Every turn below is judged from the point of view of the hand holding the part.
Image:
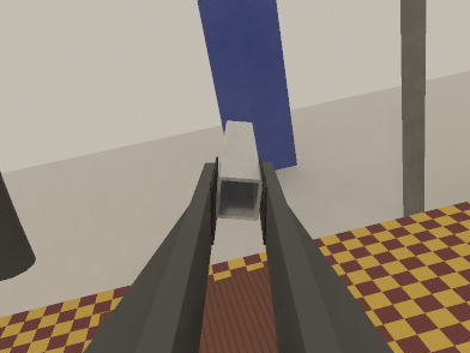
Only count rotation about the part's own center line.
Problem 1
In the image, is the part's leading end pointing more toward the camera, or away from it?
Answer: Away
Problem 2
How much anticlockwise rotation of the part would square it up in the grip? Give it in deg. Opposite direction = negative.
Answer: +5
